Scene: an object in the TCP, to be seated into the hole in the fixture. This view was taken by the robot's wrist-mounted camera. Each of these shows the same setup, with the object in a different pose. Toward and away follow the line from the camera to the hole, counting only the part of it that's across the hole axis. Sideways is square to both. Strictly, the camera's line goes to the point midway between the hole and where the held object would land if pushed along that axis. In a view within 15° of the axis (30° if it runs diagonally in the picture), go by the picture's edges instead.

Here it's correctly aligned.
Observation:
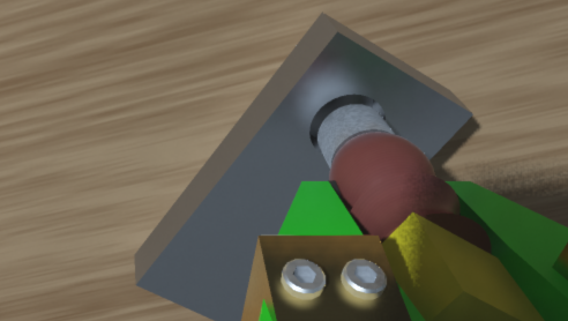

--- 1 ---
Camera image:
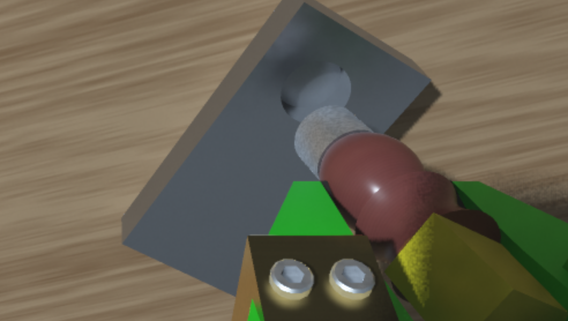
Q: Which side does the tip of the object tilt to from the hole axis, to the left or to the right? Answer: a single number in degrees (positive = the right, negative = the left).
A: -10.1
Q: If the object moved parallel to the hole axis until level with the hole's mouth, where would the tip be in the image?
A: x=304, y=98

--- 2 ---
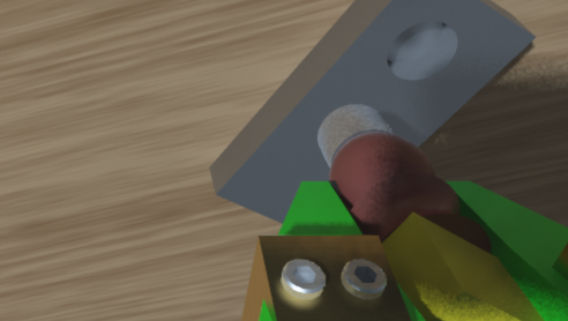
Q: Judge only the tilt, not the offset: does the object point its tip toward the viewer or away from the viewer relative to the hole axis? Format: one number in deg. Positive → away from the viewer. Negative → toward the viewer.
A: 7.7
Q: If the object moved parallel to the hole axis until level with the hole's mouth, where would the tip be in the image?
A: x=319, y=73

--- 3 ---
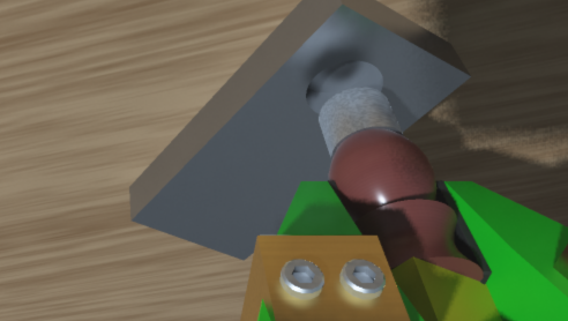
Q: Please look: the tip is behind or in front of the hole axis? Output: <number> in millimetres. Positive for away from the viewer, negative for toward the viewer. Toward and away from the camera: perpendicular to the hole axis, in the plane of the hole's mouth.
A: -0.3
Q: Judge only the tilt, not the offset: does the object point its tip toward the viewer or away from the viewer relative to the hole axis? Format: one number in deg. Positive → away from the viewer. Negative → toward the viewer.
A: -2.2
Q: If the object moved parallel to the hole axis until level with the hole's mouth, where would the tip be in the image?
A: x=344, y=88

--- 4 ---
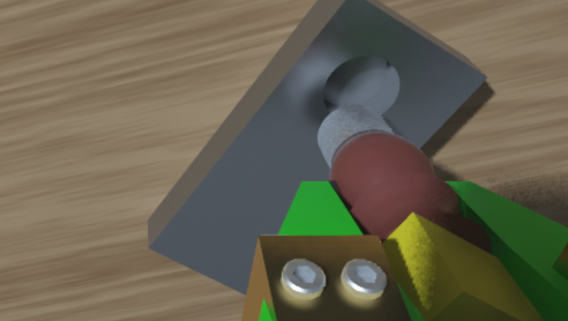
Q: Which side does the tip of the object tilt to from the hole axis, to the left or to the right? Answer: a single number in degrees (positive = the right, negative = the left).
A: -1.2
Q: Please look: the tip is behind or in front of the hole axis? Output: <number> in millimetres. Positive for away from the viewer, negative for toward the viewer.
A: 3.8
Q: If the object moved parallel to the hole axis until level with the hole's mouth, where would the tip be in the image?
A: x=341, y=117

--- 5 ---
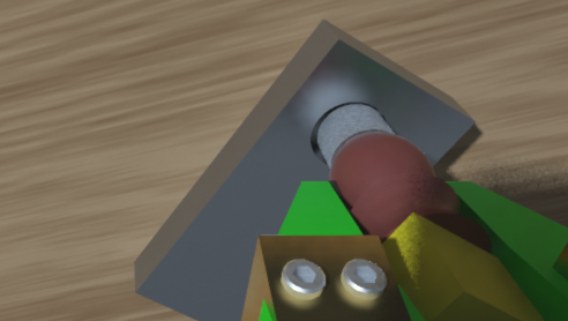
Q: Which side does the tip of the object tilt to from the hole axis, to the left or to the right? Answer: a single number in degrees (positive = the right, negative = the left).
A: -0.1
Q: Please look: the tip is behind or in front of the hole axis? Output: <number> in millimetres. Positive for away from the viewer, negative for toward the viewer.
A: -0.7
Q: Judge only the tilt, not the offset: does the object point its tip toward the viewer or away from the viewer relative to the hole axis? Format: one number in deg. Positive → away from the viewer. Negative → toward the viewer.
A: -0.1
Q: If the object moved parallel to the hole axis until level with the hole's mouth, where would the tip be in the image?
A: x=349, y=131

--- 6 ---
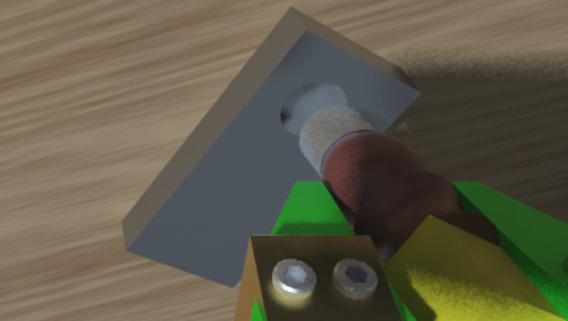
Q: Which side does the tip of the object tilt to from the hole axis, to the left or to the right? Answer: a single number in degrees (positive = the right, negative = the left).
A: -7.1
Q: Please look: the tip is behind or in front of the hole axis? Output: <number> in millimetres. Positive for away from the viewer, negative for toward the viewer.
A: -8.5
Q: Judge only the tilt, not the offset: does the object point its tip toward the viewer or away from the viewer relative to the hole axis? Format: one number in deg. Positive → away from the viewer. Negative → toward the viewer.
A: 3.7
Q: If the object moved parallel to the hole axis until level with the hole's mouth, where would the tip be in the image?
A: x=302, y=85

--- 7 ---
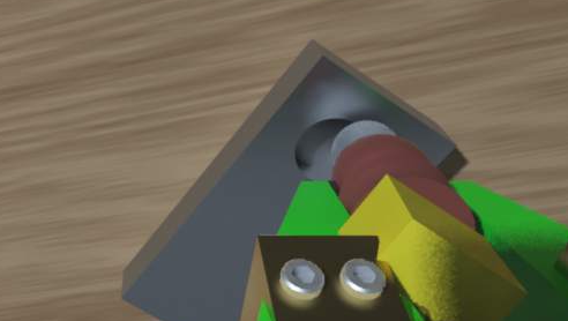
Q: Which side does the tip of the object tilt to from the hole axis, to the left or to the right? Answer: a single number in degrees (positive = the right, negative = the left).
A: 1.3
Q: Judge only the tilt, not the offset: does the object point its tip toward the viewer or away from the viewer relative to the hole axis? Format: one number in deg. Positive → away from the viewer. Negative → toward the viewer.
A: 10.5
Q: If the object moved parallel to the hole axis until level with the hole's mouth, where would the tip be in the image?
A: x=361, y=144
